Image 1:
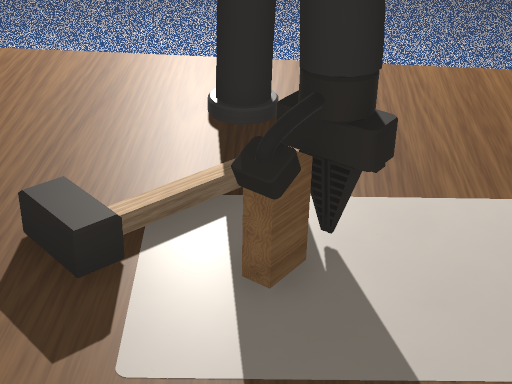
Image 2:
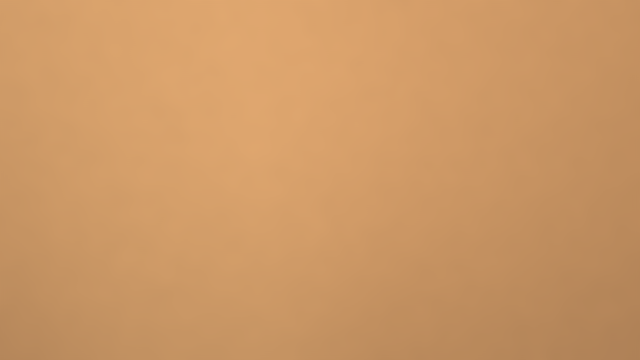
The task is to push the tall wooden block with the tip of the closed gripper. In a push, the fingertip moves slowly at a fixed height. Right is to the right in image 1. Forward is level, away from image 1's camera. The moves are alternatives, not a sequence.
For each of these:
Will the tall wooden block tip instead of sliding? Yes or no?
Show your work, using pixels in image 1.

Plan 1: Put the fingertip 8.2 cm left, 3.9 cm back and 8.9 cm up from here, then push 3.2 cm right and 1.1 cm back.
Center of mass: (276, 217)
Path: (240, 164) to (278, 171)
The push is 9.7 cm up, and the edge of the base is 1.6 cm past the center of mass.
Tipping takes table friction over about 0.2, and most tables have more.
Answer: Yes

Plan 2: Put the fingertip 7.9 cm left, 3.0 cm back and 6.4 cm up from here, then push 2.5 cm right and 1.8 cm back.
Center of mass: (276, 217)
Path: (244, 184) to (273, 195)
The push is 7.3 cm up, and the edge of the base is 1.5 cm past the center of mass.
Tipping takes table friction over about 0.2, and most tables have more.
Answer: Yes
